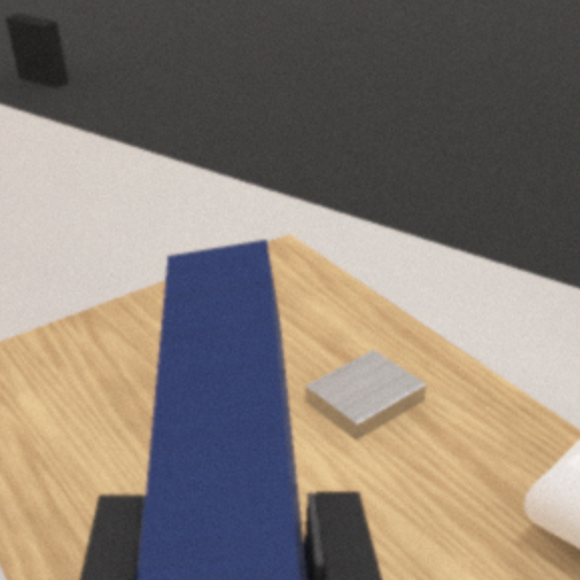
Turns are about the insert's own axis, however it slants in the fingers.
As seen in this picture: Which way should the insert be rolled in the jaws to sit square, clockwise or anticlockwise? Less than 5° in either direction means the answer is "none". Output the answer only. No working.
Clockwise
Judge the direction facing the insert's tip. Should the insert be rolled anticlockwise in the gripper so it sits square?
Yes
